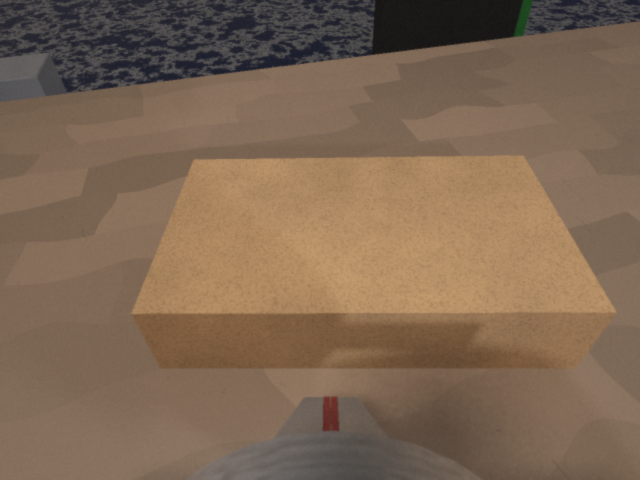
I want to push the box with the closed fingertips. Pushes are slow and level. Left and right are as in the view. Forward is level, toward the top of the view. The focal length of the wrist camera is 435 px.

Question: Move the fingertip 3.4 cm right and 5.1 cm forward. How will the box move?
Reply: It slides, and turns counterclockwise by about 15° (seen from above).
